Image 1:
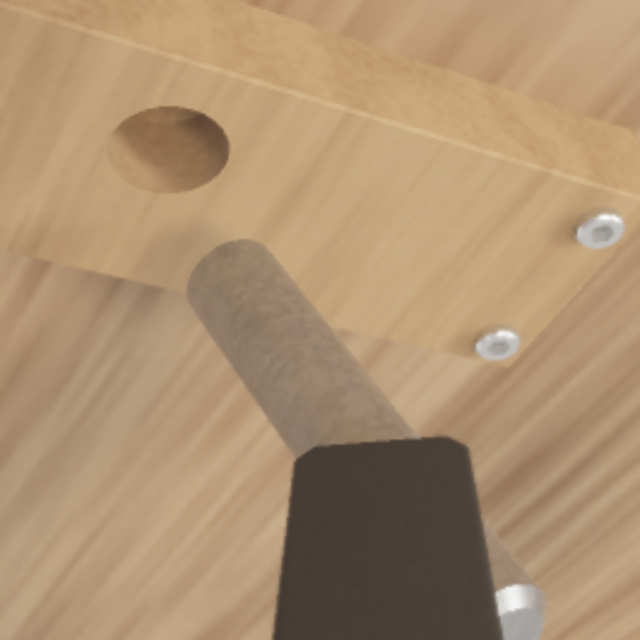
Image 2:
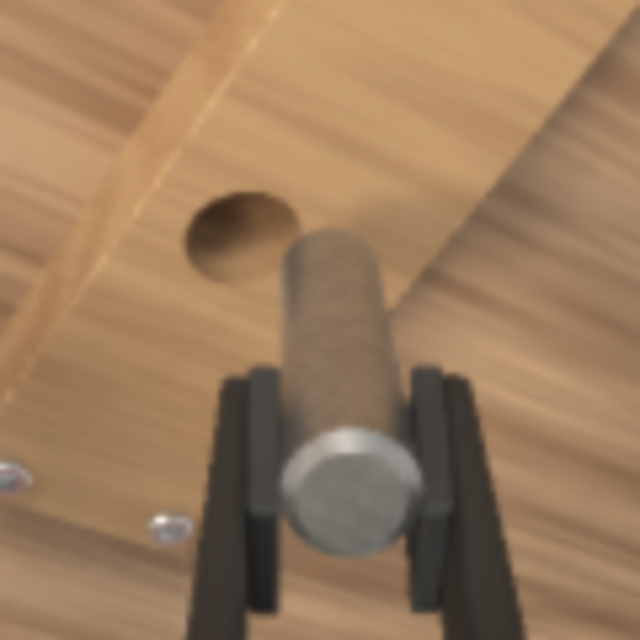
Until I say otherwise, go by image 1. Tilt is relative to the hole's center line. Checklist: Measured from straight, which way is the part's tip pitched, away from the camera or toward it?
The tip is pitched 12° away from the camera.

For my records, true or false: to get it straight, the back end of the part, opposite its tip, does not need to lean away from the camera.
False

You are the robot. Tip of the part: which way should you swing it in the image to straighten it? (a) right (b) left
a

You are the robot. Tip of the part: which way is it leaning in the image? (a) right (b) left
b

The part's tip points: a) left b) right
a

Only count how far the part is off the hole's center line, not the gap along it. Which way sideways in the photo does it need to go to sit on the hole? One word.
left

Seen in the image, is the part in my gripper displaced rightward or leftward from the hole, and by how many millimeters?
Rightward, 5.5 mm

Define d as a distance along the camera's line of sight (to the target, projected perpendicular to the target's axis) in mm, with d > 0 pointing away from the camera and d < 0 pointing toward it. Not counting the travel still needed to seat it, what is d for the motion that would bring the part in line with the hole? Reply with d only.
-6.7
